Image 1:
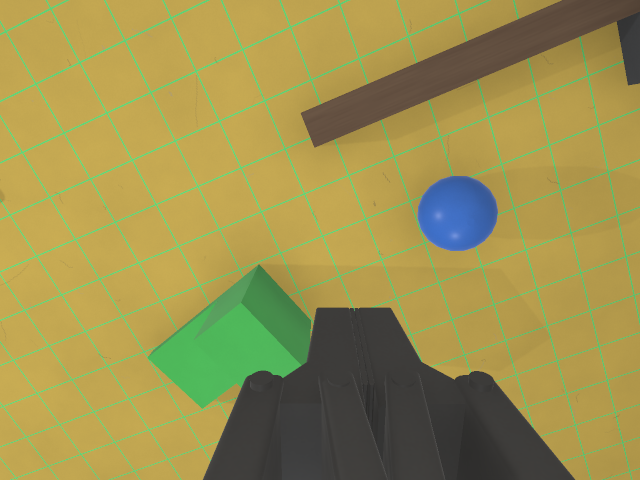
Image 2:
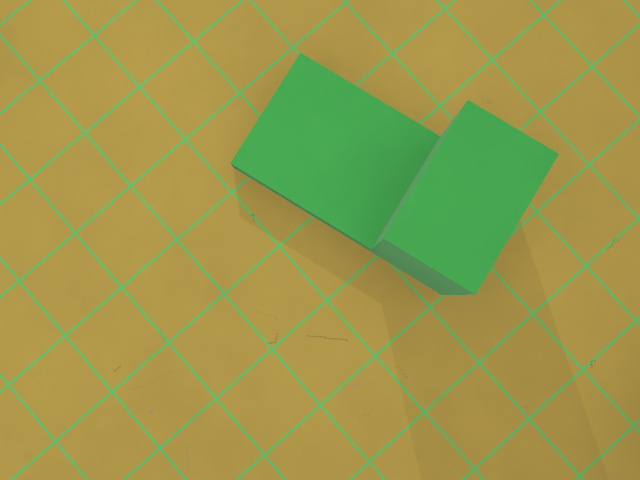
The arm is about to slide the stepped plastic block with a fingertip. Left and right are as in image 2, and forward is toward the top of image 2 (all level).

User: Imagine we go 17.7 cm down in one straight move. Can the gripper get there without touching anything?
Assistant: No.
